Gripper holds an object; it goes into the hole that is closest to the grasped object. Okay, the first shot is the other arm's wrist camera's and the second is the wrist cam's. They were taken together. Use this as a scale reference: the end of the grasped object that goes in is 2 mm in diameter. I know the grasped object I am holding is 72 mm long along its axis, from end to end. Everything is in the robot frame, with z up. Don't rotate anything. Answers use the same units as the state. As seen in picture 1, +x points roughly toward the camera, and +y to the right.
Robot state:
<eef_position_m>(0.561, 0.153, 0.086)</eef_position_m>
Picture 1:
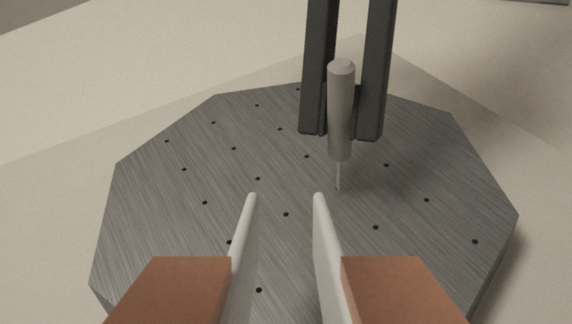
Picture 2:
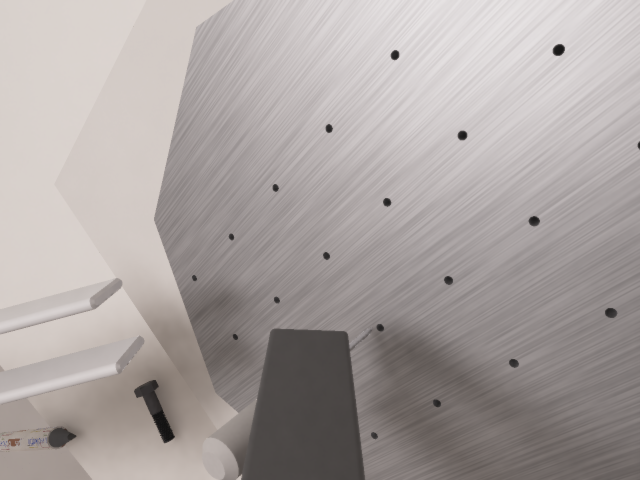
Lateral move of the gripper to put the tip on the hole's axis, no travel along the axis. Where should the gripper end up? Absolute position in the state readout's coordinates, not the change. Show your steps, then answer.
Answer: Now at (0.561, 0.153, 0.086)
Move by (-0.003, 0.000, 0.000)
x: 0.561 - 0.003 = 0.558
y: 0.153 + 0.000 = 0.153
z: 0.086 + 0.000 = 0.086
So: (0.558, 0.153, 0.086)
